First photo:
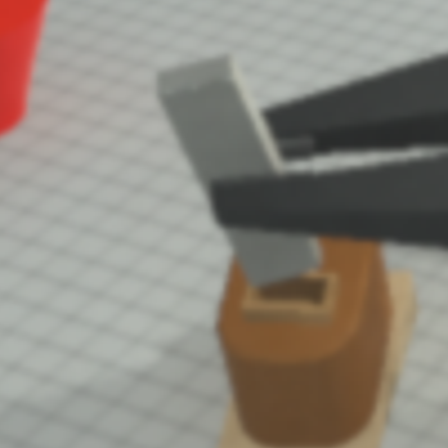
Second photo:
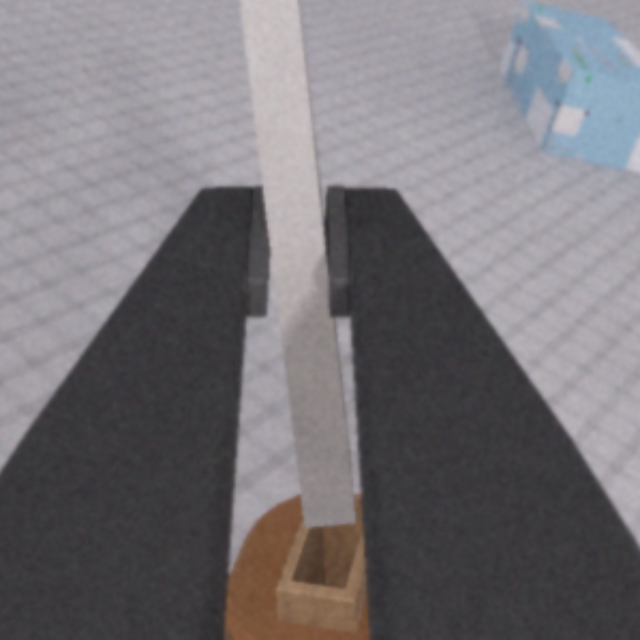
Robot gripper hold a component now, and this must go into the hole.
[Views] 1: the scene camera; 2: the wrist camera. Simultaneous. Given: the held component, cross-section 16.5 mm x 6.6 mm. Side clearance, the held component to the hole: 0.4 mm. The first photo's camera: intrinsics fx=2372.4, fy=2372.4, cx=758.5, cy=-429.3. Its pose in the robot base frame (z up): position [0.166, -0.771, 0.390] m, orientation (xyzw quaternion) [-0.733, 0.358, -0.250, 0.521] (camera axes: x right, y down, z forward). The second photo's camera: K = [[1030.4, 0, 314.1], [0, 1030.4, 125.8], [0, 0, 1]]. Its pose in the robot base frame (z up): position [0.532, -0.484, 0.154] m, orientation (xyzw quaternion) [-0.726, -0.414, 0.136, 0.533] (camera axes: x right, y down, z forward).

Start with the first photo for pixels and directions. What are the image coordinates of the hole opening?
x=289, y=289
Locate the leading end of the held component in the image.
x=285, y=266
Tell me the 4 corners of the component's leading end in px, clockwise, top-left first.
x=250, y=264, x=319, y=245, x=321, y=269, x=251, y=288
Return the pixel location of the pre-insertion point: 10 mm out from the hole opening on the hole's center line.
x=283, y=262
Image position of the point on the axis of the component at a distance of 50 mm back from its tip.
x=226, y=141
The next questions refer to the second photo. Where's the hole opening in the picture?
x=332, y=539
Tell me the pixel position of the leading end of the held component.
x=329, y=491
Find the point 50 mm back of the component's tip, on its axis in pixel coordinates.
x=288, y=141
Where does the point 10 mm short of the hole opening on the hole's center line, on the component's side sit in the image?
x=329, y=481
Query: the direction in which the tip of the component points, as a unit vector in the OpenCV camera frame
[0.11, 0.97, 0.22]
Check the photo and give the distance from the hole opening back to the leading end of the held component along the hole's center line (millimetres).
8.6 mm
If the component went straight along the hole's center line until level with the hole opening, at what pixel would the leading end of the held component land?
x=331, y=540
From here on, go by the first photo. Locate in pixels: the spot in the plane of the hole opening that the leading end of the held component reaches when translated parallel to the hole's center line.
x=290, y=289
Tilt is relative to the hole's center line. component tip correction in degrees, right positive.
-8
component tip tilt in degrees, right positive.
8
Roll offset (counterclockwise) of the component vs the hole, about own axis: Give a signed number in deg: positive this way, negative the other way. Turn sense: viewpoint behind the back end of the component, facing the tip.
+14
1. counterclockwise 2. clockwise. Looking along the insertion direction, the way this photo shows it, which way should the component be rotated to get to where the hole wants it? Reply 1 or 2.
2
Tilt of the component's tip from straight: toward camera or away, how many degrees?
Away, 3°
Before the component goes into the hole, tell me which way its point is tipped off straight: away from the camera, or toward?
Away
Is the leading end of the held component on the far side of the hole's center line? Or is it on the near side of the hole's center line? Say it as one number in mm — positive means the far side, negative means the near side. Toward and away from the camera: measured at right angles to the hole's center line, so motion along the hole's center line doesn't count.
-0.1
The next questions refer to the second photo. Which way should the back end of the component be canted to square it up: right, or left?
It should be canted right.
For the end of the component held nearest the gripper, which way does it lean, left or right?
left
